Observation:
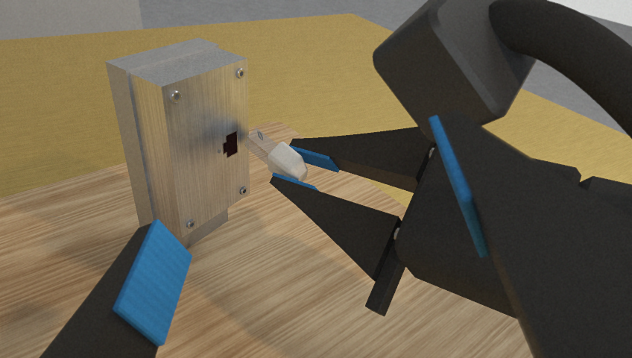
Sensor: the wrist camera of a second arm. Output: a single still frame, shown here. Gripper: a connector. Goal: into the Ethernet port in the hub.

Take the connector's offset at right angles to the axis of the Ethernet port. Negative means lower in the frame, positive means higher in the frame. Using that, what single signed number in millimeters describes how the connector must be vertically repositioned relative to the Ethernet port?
-7.5 mm

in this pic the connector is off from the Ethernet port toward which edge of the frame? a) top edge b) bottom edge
a

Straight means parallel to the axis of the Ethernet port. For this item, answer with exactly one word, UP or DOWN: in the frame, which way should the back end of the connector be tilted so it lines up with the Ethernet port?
UP

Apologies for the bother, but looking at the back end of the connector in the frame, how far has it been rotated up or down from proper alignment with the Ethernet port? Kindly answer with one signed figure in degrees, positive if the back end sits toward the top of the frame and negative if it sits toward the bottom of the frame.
-13°

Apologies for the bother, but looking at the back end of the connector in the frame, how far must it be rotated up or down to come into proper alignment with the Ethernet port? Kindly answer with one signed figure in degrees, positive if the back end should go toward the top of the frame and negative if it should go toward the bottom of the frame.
+13°

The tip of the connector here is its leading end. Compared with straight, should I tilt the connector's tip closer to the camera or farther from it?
Farther from the camera.

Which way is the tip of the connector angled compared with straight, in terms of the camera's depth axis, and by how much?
Toward the camera, 15°

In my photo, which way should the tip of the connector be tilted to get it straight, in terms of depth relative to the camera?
Away from the camera

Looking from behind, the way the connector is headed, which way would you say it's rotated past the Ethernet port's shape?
Counterclockwise.

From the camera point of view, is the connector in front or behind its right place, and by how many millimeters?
Behind, 6.3 mm

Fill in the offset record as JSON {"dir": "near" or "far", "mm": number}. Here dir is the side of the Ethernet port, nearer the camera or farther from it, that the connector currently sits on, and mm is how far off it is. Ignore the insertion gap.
{"dir": "far", "mm": 6.3}

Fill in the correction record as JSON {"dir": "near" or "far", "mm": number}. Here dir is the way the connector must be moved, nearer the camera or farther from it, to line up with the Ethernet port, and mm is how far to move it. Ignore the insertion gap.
{"dir": "near", "mm": 6.3}
